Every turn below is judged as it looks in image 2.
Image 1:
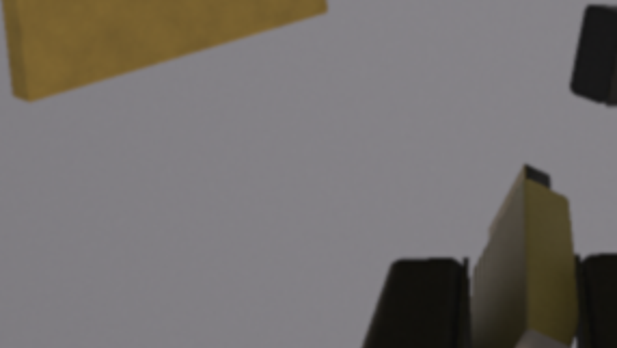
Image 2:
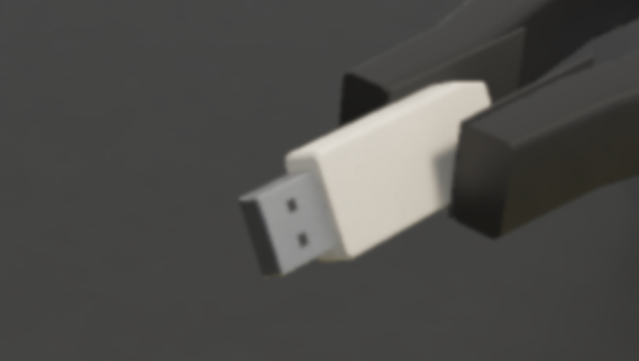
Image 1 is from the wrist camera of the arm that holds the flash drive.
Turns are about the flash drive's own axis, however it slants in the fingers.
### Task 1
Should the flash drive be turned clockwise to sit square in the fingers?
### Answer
yes

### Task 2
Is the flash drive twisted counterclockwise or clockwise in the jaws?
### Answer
counterclockwise
